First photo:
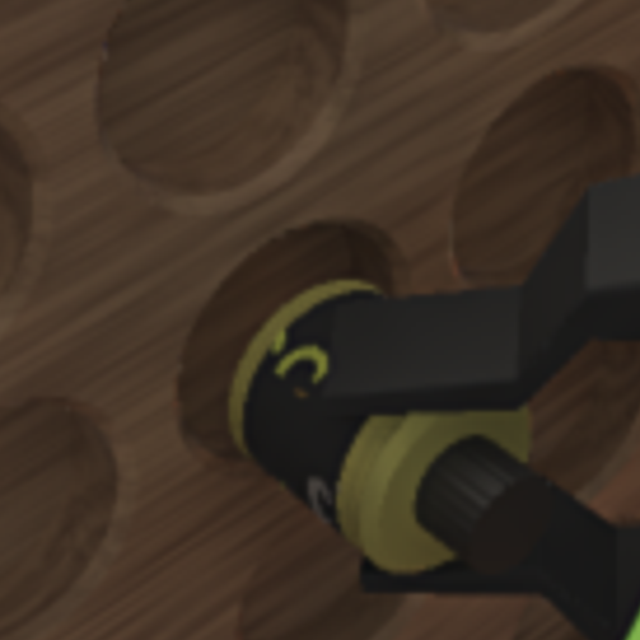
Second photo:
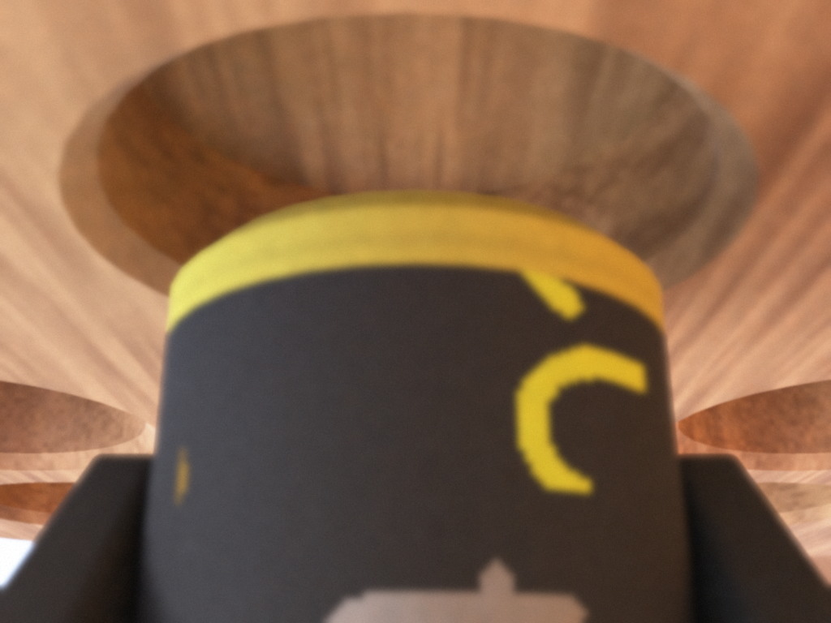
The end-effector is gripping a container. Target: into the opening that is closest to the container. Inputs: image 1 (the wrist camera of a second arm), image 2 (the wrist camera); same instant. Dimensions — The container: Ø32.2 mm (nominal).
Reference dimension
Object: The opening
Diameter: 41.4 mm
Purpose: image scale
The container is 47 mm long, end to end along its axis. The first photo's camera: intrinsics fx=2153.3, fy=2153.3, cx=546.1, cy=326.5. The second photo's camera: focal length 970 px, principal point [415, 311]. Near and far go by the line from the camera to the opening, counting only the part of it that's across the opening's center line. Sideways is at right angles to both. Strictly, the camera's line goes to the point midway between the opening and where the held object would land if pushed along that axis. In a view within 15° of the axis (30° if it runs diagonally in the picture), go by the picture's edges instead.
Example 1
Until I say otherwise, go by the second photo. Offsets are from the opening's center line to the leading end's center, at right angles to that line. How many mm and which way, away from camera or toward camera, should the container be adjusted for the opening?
1.2 mm toward the camera.
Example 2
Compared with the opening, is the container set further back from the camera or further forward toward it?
Further back
